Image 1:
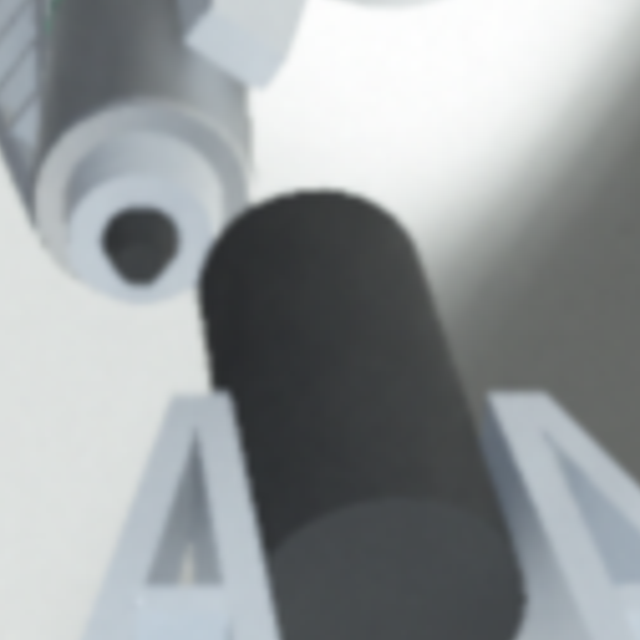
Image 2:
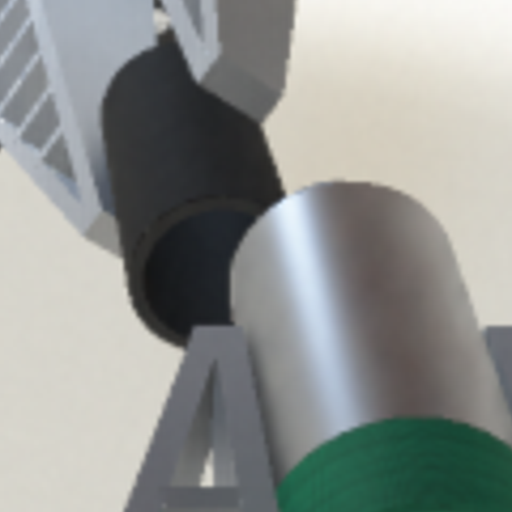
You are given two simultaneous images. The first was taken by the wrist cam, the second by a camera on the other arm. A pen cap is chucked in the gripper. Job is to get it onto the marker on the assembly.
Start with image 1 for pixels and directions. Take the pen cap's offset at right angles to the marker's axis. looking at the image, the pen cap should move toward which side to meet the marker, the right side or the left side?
the left side

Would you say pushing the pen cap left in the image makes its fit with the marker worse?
No

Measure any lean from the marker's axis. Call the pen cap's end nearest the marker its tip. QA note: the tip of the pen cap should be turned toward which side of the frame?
Right

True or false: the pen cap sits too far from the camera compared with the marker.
False

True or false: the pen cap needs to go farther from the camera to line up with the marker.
True
